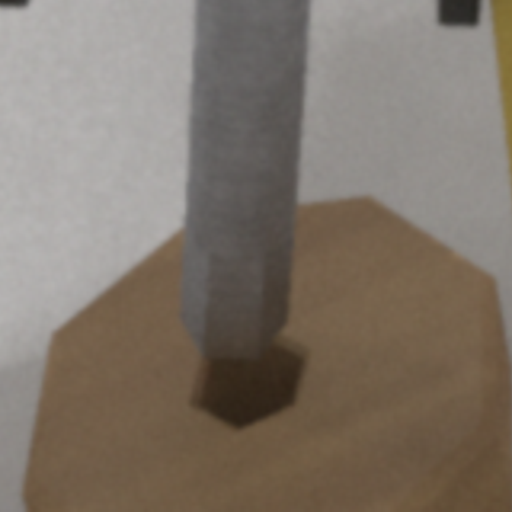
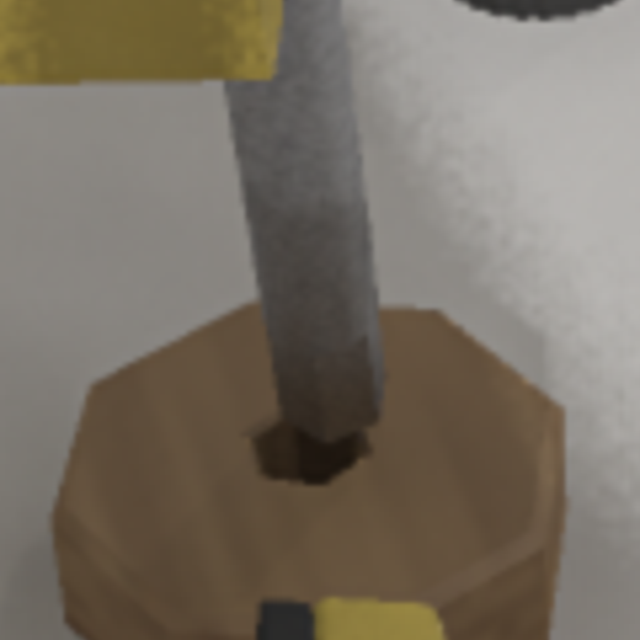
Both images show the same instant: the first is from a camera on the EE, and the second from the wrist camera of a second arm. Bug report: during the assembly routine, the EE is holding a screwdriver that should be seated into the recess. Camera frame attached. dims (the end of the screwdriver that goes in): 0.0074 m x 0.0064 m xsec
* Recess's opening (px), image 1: (250, 377)
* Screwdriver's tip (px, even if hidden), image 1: (233, 325)
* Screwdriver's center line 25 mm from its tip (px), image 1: (250, 43)
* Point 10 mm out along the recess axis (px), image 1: (224, 271)
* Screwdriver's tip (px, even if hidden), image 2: (334, 401)
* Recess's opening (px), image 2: (307, 442)
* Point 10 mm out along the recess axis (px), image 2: (297, 326)
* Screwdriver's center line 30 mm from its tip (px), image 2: (290, 99)
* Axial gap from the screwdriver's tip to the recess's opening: 3.1 mm
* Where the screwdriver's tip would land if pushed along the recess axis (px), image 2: (336, 436)
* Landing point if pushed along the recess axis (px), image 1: (241, 357)
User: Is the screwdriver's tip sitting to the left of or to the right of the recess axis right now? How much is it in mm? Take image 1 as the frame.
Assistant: Left, 0.3 mm
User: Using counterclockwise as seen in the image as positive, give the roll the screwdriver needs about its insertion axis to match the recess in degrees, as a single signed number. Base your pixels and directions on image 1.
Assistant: 22
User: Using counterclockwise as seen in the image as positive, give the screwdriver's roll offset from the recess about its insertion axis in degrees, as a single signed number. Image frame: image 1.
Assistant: -22
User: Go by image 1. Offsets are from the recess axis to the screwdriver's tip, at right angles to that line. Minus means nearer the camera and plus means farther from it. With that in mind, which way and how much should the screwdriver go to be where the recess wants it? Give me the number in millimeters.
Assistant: -2.0 mm
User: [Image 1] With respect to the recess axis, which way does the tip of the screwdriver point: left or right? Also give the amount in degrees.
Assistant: Left, 12°
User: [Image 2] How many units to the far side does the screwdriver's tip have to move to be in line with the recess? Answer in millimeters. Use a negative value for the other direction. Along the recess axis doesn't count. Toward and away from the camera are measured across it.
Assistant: -0.4
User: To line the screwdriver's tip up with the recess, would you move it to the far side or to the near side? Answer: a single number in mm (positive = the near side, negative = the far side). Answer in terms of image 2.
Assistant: +0.4
